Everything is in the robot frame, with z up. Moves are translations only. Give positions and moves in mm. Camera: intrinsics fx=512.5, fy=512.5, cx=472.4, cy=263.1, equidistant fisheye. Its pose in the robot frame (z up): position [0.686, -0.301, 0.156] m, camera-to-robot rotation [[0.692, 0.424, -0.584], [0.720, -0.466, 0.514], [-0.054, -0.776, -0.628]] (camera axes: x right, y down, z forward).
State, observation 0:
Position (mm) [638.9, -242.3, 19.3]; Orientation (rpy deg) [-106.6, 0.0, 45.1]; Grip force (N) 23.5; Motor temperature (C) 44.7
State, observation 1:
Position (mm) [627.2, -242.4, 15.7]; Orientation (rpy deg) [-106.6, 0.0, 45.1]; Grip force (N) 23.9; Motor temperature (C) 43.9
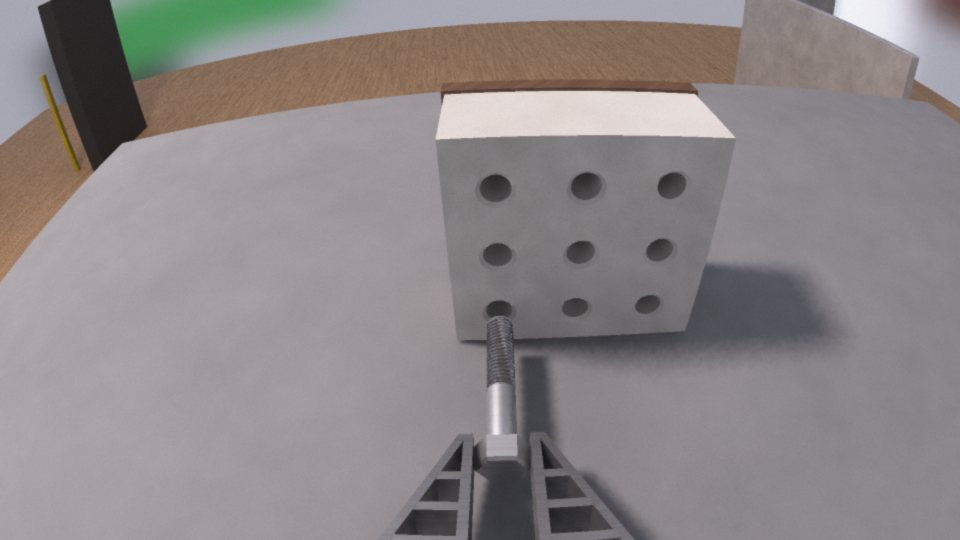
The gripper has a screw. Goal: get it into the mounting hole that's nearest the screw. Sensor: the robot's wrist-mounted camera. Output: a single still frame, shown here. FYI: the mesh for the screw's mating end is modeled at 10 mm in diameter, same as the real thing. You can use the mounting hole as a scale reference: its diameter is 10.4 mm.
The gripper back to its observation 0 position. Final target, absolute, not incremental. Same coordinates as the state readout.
[638.9, -242.3, 19.3]
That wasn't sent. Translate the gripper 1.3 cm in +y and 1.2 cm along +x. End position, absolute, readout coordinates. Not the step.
[639.2, -229.4, 15.7]
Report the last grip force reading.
23.9 N
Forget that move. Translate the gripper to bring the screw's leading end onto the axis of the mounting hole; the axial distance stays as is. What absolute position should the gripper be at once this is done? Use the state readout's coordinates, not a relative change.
[627.2, -242.4, 15.8]
